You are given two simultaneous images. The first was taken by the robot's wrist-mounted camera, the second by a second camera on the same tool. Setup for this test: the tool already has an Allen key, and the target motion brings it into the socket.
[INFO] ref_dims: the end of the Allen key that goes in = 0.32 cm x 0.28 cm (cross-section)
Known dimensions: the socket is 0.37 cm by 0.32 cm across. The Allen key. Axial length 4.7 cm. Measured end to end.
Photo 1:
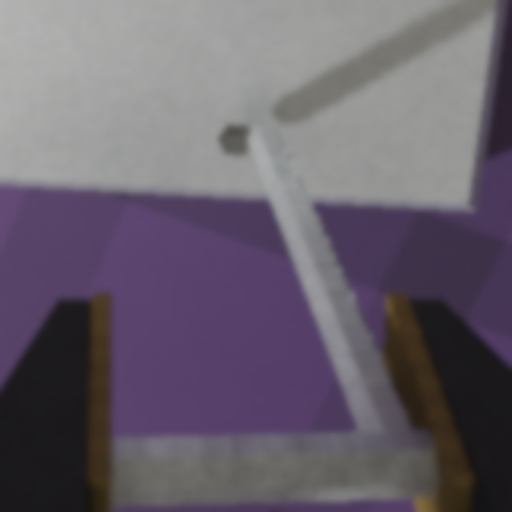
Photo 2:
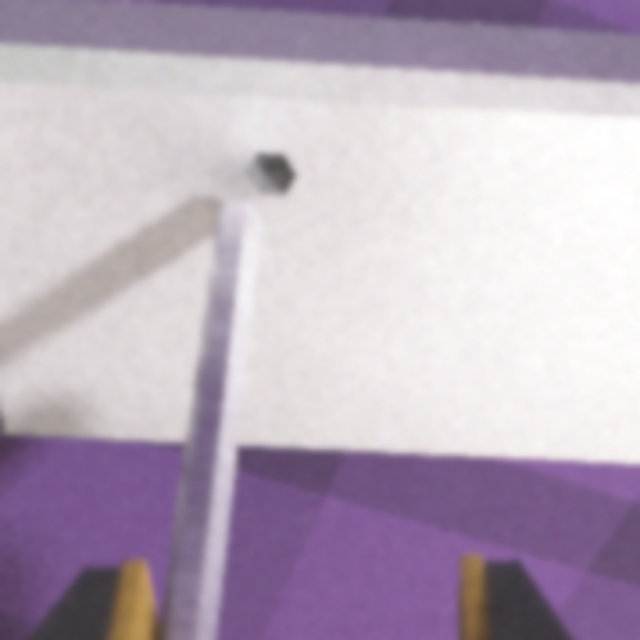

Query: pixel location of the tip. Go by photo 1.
[264, 138]
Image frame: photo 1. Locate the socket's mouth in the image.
[236, 140]
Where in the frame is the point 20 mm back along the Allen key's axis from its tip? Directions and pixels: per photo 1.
[308, 242]
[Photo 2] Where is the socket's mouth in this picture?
[271, 174]
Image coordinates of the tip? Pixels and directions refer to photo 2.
[239, 216]
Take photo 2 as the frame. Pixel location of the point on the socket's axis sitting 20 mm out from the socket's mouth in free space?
[253, 352]
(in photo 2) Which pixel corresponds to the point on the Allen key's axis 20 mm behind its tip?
[213, 428]
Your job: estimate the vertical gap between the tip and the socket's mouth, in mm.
2.7
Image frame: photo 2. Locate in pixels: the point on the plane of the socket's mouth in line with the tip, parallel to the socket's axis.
[241, 195]
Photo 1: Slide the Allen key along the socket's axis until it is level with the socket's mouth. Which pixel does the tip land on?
[260, 124]
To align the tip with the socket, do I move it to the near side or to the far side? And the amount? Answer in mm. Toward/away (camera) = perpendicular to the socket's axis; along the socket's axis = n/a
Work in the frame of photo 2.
2.0 mm to the near side
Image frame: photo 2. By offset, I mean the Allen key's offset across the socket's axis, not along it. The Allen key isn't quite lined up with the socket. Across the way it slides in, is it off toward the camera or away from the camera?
away
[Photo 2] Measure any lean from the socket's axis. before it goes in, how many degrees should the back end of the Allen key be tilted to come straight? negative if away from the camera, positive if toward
+6.3°
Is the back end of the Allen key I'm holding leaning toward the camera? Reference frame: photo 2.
No.
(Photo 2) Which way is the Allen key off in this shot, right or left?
It's off to the left.
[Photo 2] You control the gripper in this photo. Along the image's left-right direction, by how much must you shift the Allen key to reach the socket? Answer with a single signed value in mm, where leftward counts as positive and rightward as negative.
-1.9 mm
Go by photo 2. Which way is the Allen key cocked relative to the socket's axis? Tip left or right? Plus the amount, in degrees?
0.2 deg right
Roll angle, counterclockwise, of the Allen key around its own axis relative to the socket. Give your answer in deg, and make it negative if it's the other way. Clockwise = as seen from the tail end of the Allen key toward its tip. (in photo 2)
3.9
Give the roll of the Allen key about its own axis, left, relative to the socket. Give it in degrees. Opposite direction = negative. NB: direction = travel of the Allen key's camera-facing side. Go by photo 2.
3.9
